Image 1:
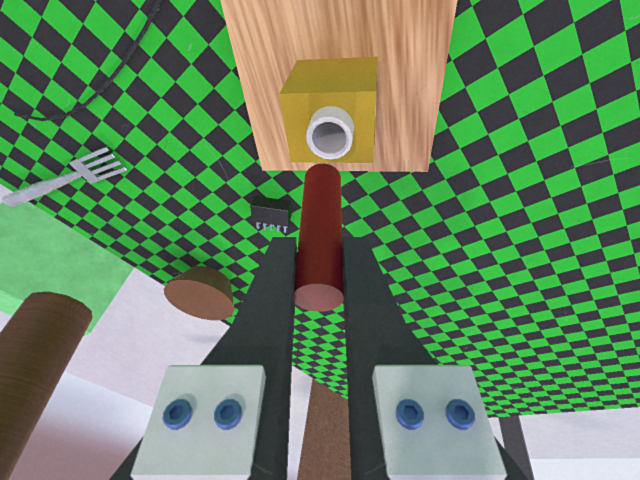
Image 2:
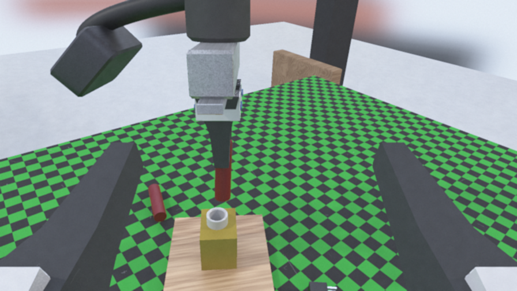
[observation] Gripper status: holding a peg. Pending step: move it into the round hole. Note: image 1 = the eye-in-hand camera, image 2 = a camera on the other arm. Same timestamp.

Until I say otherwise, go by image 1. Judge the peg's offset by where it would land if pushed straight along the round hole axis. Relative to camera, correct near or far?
Near

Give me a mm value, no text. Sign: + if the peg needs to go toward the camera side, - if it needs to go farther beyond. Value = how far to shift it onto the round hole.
5

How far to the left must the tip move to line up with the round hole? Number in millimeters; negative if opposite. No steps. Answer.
1

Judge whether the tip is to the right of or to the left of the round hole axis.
right

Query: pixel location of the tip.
(322, 178)

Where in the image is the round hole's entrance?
(328, 139)

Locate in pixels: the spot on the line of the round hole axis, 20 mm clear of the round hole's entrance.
(322, 168)

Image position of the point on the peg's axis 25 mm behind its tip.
(320, 226)

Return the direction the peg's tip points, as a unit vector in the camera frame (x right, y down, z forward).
[0.03, -0.74, 0.67]

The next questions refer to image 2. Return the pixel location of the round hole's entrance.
(217, 214)

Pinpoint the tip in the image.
(222, 197)

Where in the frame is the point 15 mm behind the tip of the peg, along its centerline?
(222, 181)

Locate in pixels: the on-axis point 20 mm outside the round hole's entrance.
(216, 196)

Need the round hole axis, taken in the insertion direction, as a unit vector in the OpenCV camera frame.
[-0.04, 0.86, 0.51]

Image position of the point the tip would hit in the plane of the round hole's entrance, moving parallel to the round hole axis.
(222, 214)

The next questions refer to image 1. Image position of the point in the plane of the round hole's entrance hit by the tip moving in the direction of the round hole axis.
(329, 150)
